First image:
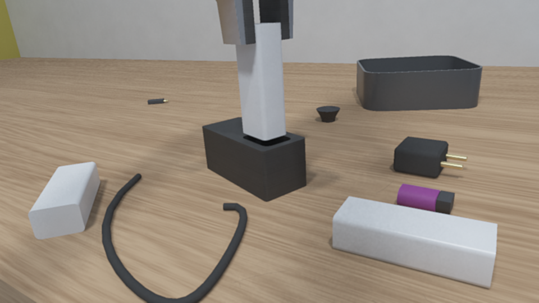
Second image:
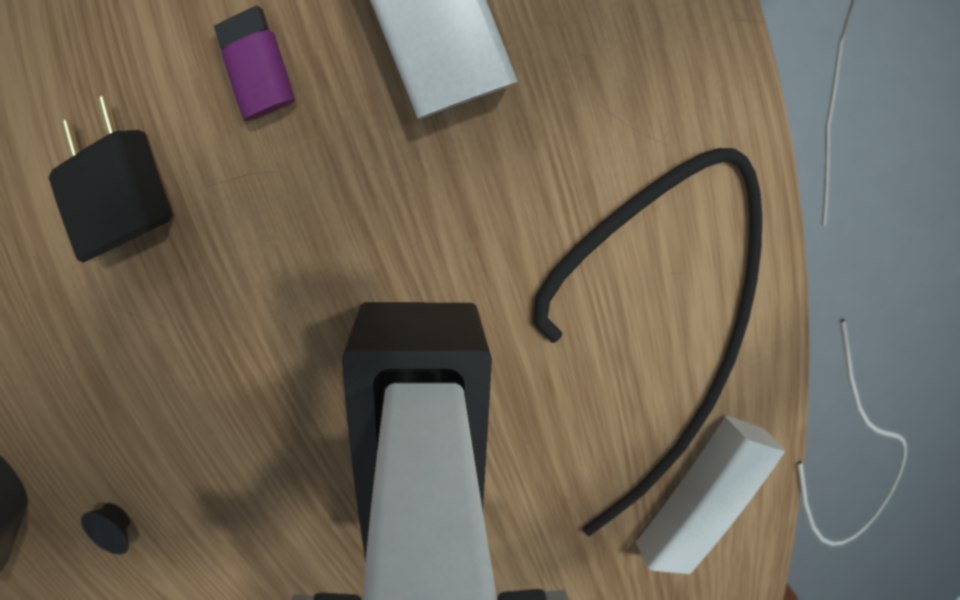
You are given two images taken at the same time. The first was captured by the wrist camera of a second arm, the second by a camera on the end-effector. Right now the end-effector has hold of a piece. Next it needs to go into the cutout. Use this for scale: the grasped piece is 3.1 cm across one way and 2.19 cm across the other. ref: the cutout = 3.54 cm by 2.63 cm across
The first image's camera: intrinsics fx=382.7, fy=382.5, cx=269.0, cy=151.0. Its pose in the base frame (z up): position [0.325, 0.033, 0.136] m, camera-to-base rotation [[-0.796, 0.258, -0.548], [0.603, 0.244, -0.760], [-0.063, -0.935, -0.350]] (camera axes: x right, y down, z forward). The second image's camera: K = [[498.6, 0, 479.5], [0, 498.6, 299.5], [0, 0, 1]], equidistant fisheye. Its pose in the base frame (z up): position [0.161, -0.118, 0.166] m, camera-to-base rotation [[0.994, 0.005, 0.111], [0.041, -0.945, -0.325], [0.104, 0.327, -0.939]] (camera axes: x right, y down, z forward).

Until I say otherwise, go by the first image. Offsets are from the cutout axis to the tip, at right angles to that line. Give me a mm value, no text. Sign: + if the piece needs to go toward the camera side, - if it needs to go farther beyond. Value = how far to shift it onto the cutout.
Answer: -0.9
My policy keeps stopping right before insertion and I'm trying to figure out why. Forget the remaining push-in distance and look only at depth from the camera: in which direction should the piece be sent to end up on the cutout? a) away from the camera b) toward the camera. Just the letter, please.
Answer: a
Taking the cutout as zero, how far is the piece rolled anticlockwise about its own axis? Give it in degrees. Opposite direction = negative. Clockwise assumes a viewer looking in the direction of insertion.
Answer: 0
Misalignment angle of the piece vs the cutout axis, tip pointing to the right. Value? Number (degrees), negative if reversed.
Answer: 0
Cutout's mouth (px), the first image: (266, 138)
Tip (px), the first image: (264, 133)
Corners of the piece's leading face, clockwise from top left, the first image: (241, 132), (263, 126), (287, 133), (264, 140)
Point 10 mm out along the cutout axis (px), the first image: (265, 125)
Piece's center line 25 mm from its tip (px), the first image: (262, 101)
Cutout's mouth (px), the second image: (419, 421)
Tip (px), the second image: (424, 430)
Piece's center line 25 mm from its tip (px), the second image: (425, 486)
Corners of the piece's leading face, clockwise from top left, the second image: (384, 383), (464, 383), (461, 471), (389, 471)
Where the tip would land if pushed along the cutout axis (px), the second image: (424, 421)
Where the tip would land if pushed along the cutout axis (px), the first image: (264, 138)
